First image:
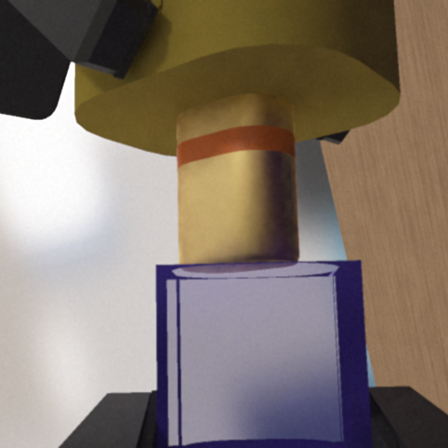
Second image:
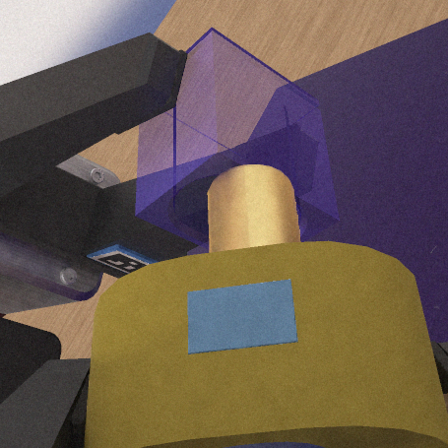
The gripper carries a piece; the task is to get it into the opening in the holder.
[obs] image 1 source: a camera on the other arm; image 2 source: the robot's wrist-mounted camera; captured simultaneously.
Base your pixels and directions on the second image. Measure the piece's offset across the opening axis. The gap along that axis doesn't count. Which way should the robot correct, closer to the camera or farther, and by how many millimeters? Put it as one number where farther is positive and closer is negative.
+5.9 mm
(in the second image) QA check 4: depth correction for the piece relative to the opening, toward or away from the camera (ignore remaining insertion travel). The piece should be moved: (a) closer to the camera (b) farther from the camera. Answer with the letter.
b
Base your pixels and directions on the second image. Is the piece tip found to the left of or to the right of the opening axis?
Right
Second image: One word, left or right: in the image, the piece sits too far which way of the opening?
right
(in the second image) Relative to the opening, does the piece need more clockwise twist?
No.
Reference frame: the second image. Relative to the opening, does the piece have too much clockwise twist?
Yes.
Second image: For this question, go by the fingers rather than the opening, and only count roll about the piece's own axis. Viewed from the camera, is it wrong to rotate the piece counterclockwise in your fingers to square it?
Yes
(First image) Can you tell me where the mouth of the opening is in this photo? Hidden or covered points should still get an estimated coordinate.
[254, 271]
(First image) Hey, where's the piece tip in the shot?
[238, 266]
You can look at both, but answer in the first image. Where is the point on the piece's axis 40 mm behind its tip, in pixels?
[231, 42]
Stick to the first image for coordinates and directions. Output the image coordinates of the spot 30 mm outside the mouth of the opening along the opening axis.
[248, 90]
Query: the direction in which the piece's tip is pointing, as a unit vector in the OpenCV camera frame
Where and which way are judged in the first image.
[0.02, 0.99, -0.17]
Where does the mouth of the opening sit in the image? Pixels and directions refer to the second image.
[238, 218]
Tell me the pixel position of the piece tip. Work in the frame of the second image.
[253, 203]
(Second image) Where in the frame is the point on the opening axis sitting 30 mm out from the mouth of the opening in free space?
[249, 377]
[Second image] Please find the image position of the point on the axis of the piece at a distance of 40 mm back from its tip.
[272, 438]
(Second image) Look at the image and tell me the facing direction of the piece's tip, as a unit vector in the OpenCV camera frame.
[-0.04, -0.79, 0.61]
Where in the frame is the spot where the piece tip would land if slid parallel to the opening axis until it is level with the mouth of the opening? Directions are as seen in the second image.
[252, 196]
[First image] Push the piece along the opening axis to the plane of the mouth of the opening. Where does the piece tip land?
[238, 275]
